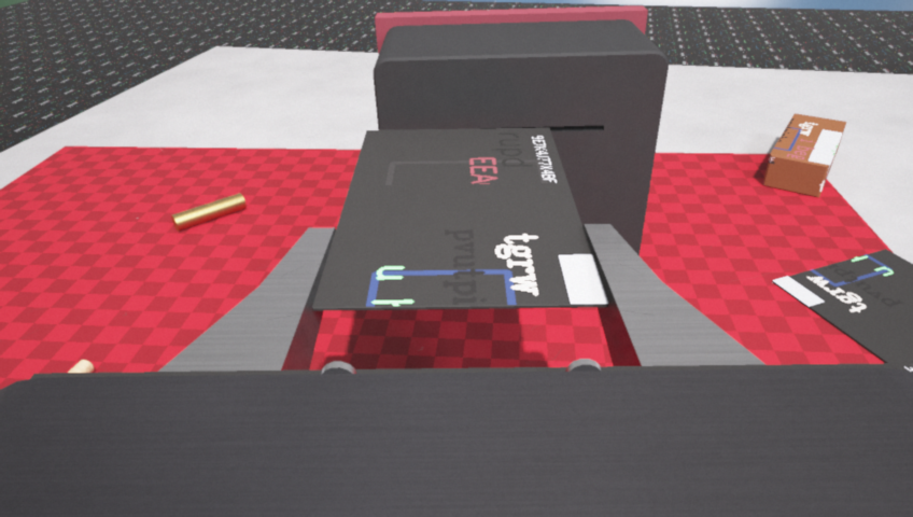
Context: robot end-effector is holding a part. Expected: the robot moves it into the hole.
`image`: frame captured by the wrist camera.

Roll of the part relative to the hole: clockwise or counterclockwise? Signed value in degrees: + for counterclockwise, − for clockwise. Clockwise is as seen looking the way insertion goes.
-1
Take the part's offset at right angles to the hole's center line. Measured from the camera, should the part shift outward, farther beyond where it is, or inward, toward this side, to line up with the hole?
Outward
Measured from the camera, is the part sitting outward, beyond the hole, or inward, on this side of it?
Inward
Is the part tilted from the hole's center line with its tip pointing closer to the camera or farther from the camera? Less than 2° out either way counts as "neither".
neither
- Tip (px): (458, 130)
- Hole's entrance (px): (512, 130)
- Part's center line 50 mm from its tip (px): (459, 212)
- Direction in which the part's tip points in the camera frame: [0.00, -0.55, 0.84]
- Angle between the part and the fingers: 0°
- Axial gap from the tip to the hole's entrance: 3.7 mm
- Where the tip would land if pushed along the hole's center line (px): (457, 125)
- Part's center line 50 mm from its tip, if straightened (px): (459, 212)
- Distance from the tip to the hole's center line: 16.7 mm
